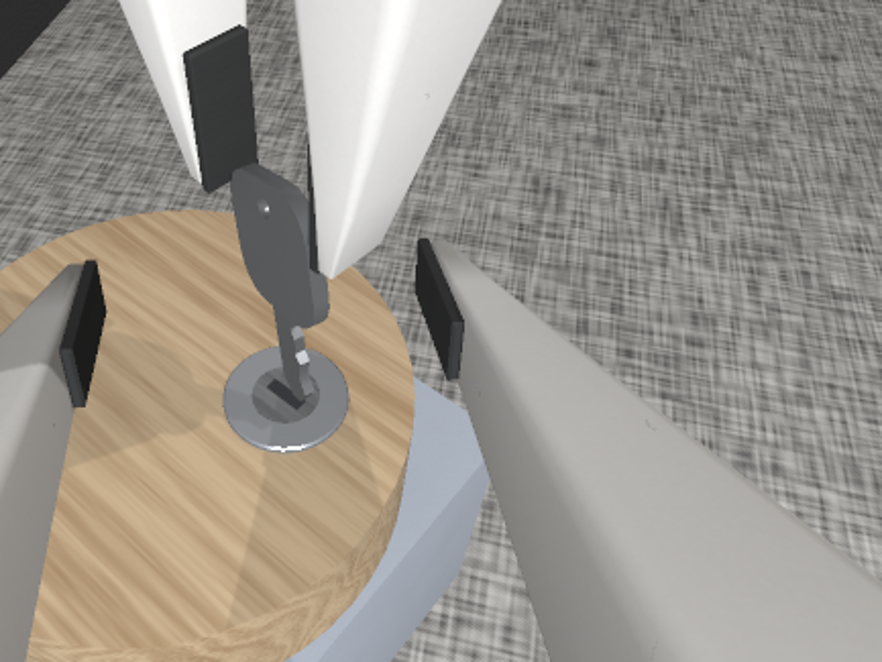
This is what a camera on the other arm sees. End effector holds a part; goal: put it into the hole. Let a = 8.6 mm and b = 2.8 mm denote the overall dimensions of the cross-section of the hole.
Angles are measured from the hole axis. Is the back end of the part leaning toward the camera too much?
No

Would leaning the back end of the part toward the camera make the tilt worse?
No

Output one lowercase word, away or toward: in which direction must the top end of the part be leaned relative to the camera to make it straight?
toward

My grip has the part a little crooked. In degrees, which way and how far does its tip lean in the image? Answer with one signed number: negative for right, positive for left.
-5°

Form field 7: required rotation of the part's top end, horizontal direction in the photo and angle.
Right, 5°

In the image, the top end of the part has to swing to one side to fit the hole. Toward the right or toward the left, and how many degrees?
Toward the right, 5°

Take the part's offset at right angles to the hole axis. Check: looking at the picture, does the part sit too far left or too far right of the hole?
Too far right

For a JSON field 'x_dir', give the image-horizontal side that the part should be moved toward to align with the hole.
left

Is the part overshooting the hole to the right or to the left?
right

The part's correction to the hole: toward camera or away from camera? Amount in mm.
Away from camera, 5.9 mm.

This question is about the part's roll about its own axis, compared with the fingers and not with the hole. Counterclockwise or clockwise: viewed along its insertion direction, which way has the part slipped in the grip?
It has slipped clockwise in the grip.

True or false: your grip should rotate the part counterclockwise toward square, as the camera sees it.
True

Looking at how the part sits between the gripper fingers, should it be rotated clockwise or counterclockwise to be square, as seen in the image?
Counterclockwise

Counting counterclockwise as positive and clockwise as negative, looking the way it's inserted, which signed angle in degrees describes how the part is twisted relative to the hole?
-16°
